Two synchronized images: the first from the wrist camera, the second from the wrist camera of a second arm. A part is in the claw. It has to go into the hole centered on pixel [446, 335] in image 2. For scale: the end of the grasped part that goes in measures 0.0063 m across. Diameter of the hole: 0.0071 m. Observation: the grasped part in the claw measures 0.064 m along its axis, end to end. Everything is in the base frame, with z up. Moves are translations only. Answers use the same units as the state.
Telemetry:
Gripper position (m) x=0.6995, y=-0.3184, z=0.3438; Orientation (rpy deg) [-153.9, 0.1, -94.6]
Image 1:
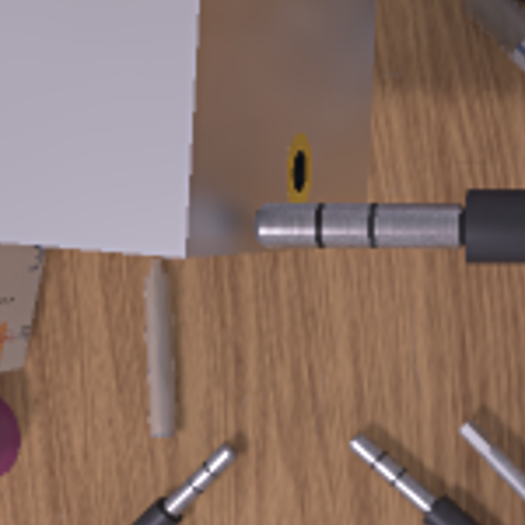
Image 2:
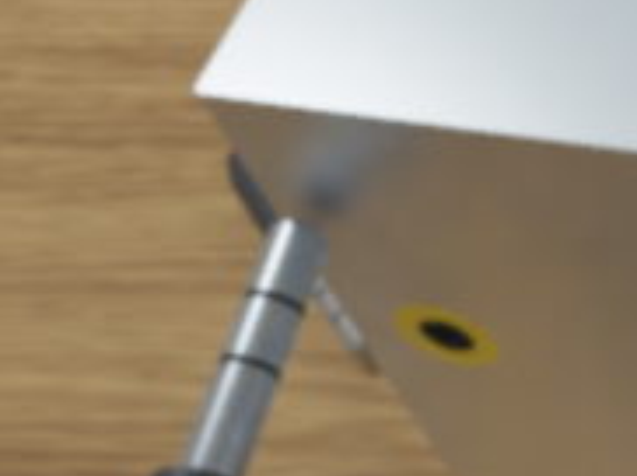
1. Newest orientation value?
[-153.9, 0.1, -94.6]
